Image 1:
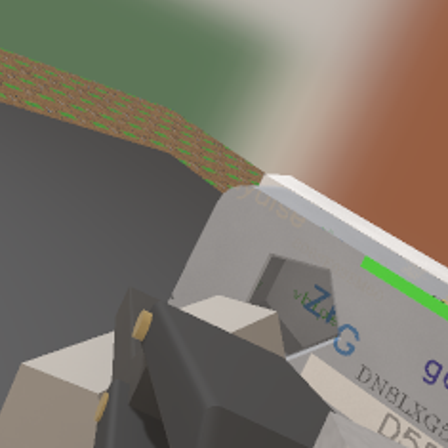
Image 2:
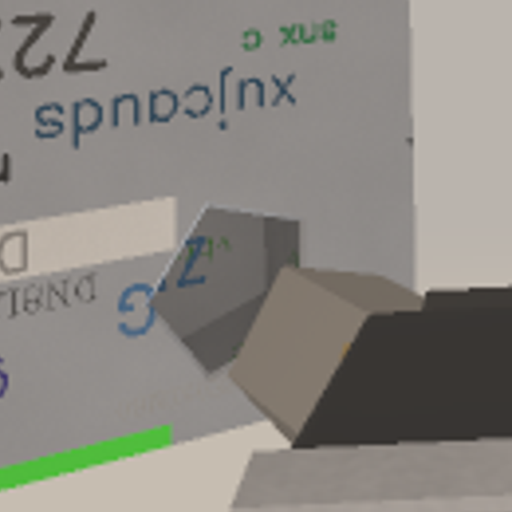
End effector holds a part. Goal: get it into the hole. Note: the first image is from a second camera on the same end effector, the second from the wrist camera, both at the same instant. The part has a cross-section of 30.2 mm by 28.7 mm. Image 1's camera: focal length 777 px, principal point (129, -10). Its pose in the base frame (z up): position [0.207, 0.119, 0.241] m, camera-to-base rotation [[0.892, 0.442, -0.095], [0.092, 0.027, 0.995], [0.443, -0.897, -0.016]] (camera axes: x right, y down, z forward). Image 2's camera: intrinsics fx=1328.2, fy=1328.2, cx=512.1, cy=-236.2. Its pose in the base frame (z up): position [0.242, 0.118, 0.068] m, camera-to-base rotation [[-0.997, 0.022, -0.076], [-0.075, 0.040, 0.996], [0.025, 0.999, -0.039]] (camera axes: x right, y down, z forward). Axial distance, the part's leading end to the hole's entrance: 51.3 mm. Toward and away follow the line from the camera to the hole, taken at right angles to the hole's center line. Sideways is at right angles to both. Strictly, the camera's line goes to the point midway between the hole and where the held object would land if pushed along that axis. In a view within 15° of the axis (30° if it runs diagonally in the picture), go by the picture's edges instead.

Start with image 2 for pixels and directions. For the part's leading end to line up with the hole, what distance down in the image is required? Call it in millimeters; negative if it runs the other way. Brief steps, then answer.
Leading end at (316, 349), hole at (235, 285)
Gap along the axis ≈ 51.3 mm
Pushed straight in, it lands at (219, 265)
Its miss has a component of 23.4 px up in the image
Scale that way ≈ 5.0 px/mm
Offset = 23.4 / 5.0 = 4.7 mm
Answer: 4.7
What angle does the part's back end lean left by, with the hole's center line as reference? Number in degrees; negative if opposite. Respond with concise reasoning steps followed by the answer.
Leading end at (316, 349)
10 mm back along its center line: (341, 365)
If it were straight, that would be at (340, 369)
The difference has a component of 1.3 px right
At about 5.79 px/mm, that's 1.3 / 5.79 = 0.2 mm
Its back end leans asin(0.2 / 10) = 1° that way, so its leading end points left
Answer: -1
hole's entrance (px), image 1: (292, 305)
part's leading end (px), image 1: (242, 348)
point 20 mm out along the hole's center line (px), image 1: (274, 313)
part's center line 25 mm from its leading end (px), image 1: (204, 368)
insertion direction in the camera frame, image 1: [0.48, 0.22, 0.85]
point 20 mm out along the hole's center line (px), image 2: (270, 316)
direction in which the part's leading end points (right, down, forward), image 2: [-0.53, 0.10, 0.84]
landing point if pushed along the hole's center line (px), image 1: (294, 323)
